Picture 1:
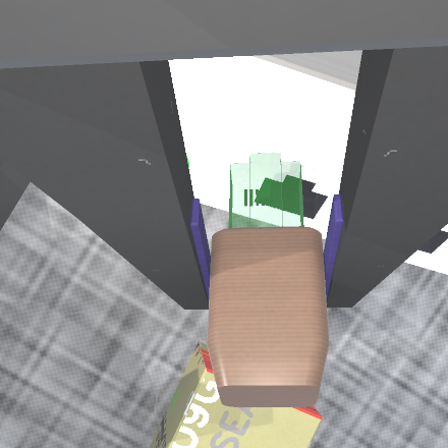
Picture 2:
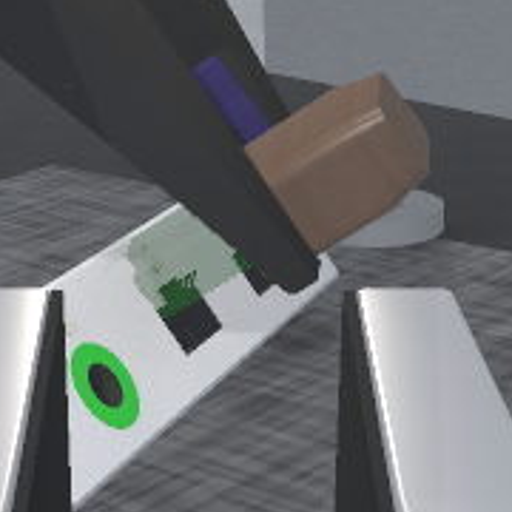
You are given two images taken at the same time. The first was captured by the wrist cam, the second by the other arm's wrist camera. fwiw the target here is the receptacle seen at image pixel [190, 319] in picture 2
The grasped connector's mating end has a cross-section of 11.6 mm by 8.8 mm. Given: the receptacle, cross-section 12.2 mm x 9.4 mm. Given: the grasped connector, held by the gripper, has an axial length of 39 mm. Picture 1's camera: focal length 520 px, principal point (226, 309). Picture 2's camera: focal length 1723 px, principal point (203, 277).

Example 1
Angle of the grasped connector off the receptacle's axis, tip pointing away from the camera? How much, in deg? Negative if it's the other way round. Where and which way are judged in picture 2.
-8
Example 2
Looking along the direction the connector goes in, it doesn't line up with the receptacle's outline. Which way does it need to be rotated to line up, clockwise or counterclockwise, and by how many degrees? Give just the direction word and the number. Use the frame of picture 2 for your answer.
clockwise 18
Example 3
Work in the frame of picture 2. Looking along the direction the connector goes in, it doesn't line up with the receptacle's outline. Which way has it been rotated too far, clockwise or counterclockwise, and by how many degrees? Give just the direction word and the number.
counterclockwise 18
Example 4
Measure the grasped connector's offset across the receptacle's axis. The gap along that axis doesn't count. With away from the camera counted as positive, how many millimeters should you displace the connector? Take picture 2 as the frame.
7.1 mm
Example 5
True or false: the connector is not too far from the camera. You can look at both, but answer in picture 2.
True
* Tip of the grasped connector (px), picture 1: (265, 174)
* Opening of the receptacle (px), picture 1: (290, 199)
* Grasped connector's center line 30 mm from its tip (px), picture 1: (267, 337)
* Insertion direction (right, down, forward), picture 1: [0.16, -0.86, 0.48]
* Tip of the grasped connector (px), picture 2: (153, 279)
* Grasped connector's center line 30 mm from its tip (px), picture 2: (344, 159)
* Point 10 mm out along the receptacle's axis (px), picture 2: (245, 283)
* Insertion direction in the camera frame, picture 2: [-0.73, 0.47, 0.50]
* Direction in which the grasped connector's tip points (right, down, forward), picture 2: [-0.79, 0.49, 0.37]
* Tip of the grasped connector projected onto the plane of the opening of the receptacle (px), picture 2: (138, 289)
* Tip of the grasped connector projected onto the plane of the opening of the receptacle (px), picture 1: (267, 162)
